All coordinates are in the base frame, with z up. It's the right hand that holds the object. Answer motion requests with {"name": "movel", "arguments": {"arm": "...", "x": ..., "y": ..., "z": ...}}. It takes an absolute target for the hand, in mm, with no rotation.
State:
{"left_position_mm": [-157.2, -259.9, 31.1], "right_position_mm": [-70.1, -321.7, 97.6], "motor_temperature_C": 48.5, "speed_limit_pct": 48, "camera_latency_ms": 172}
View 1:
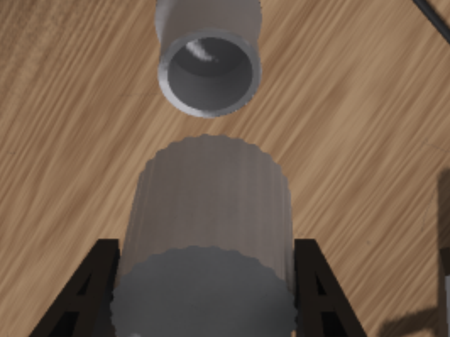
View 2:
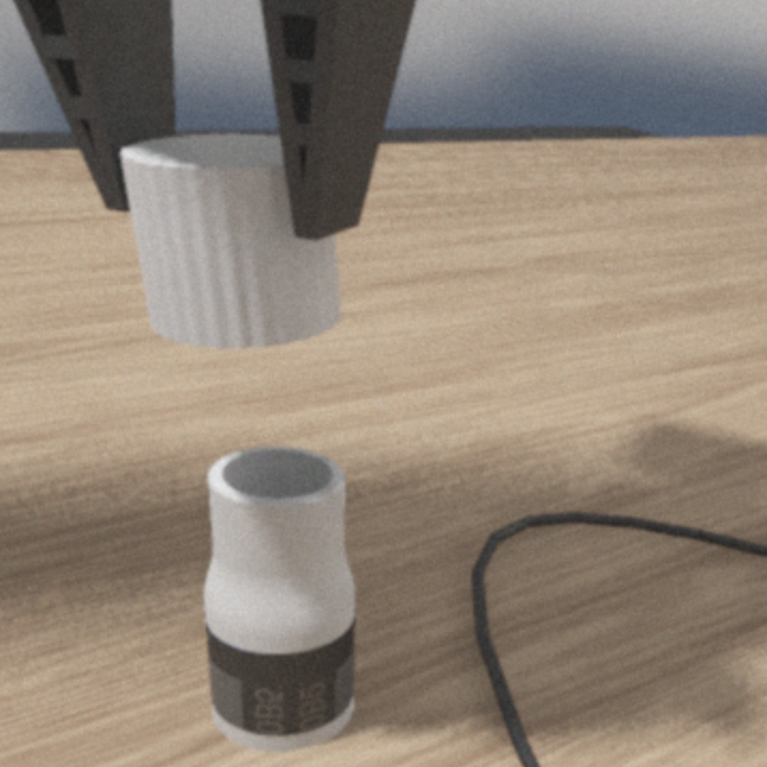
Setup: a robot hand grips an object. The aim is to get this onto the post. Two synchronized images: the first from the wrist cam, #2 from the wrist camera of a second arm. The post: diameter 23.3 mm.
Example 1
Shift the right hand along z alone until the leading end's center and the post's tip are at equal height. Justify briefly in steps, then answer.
Now at [-70.1, -321.7, 97.6]
Move by [0.0, 0.0, -29.9]
x: -70.1 + 0.0 = -70.1
y: -321.7 + 0.0 = -321.7
z: 97.6 - 29.9 = 67.7
Answer: {"name": "movel", "arguments": {"arm": "right", "x": -70.1, "y": -321.7, "z": 67.7}}
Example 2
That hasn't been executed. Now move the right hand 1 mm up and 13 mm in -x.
{"name": "movel", "arguments": {"arm": "right", "x": -83.1, "y": -321.7, "z": 98.6}}
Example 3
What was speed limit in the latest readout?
48%
